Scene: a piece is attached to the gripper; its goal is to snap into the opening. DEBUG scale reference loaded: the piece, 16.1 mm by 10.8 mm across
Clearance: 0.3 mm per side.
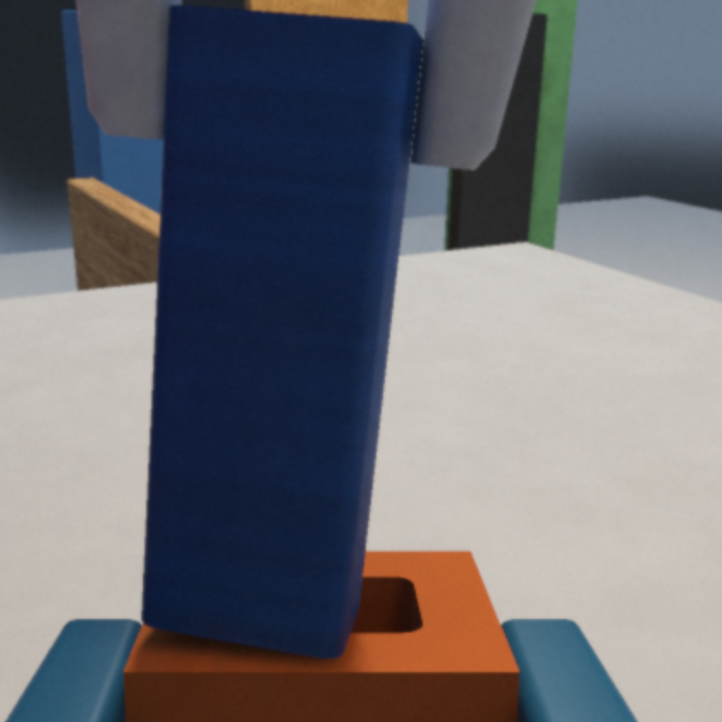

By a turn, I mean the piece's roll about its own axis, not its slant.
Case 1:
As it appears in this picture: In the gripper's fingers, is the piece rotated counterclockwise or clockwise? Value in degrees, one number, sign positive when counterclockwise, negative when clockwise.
-11
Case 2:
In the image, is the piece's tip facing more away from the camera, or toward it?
Away
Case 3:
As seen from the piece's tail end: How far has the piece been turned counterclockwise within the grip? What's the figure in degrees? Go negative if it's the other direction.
-11
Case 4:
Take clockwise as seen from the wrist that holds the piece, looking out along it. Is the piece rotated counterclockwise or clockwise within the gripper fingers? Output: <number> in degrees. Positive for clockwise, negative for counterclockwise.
11
